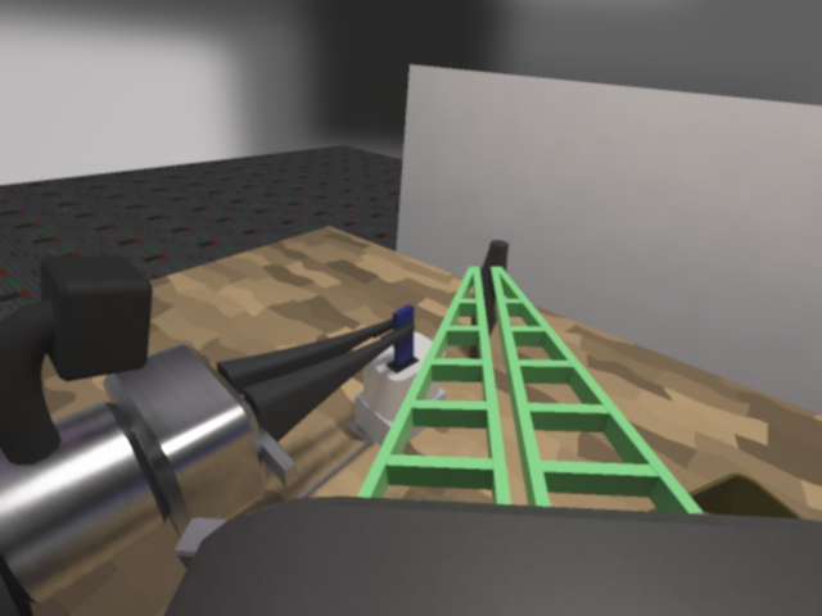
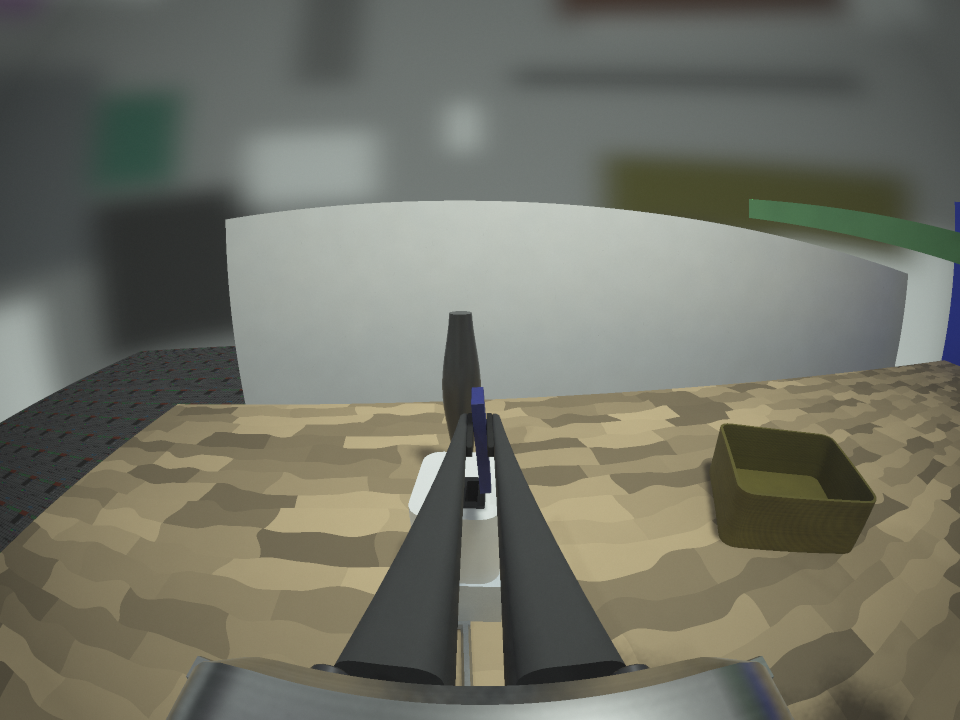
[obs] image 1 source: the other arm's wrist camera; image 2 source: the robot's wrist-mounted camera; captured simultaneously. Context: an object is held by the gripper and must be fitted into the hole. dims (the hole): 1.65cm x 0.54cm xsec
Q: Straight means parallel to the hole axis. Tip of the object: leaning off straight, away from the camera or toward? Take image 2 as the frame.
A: Away
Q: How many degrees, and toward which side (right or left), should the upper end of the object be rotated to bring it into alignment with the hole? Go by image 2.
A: 5° to the right
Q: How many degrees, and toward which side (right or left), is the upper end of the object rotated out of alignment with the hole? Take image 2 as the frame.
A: 5° to the left
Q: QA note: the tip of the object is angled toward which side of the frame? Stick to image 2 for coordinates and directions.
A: Right
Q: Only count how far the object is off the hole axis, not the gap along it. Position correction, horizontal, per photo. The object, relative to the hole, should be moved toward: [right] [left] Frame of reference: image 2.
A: Left
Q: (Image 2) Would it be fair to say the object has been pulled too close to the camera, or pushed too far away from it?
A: pulled
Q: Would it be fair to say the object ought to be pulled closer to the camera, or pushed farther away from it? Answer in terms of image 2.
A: pushed
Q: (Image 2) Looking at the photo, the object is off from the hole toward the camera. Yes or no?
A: Yes
